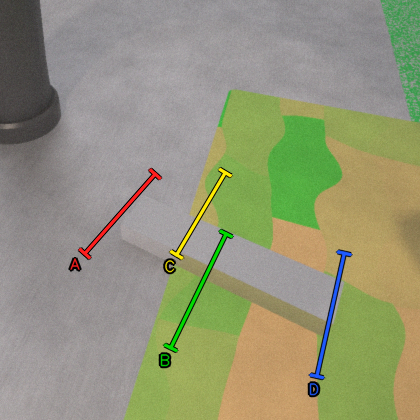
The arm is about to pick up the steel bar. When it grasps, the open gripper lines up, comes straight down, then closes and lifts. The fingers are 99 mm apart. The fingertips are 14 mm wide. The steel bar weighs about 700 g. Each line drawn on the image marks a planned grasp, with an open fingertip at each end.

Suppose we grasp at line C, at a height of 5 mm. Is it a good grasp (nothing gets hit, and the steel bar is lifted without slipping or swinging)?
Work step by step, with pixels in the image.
Open fingertips: (176, 254) and (225, 172)
Way in: a finger hits the steel bar at (186, 249).
Answer: No.
